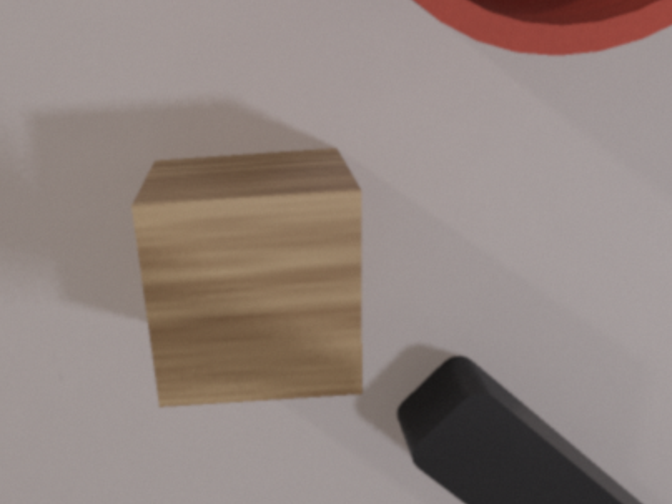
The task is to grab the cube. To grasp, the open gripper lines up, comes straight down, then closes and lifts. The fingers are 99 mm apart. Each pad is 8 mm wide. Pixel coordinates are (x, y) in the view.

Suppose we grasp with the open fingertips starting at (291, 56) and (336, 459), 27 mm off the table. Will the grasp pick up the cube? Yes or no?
Yes
